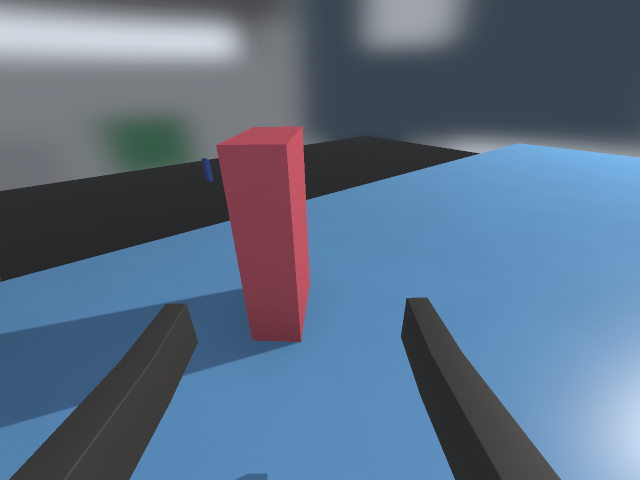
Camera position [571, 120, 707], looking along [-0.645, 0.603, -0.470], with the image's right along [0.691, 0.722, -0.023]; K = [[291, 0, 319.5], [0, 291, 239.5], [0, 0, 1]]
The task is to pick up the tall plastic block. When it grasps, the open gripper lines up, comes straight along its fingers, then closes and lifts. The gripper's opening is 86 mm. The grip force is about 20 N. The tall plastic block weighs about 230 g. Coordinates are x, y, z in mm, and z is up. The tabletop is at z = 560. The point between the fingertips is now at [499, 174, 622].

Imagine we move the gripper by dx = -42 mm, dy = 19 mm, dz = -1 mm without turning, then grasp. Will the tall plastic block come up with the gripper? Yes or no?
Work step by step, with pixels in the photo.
Open fingertips: [195, 268] and [354, 264]
Their height above the table: 61 mm
Way in: clear.
Between the pads: nothing. They close 3 mm short of it.
Answer: No

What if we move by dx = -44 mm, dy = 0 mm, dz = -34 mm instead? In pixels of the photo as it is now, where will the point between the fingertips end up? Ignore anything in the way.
[251, 327]

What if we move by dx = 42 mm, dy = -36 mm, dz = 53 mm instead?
[274, 320]

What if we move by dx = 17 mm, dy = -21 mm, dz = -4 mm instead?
[284, 387]

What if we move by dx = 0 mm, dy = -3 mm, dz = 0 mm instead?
[293, 324]

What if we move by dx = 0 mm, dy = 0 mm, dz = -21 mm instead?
[300, 356]

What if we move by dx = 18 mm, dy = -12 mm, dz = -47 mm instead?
[310, 441]

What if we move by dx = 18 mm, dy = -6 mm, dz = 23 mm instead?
[314, 303]

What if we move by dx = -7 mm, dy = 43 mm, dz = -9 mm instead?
[352, 286]
